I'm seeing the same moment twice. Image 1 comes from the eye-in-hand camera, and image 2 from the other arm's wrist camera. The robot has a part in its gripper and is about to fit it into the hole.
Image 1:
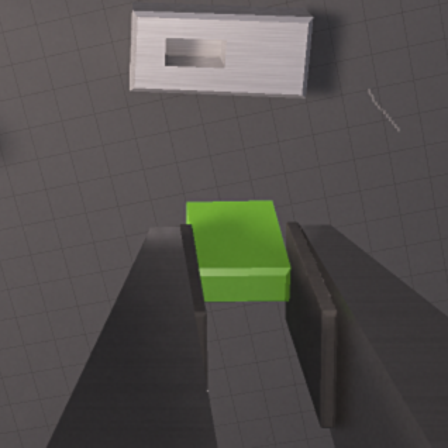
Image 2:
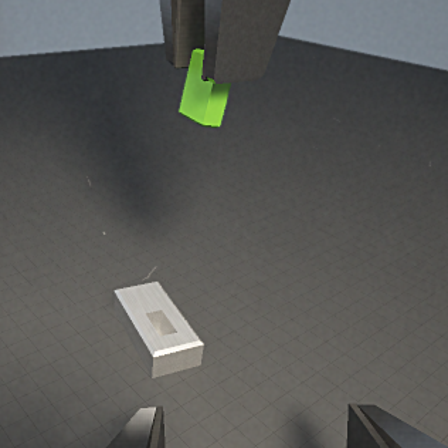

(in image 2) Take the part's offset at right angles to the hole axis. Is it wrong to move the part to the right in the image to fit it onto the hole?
Yes

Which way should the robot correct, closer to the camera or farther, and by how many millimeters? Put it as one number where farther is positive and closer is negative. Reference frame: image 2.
-4.1 mm

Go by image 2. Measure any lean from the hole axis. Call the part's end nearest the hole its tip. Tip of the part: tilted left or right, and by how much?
Left by 9°

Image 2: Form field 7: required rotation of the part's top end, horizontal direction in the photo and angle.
Left, 9°

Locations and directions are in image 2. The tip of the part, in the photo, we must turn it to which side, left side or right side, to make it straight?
right

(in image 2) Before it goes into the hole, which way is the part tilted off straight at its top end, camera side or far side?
Far side
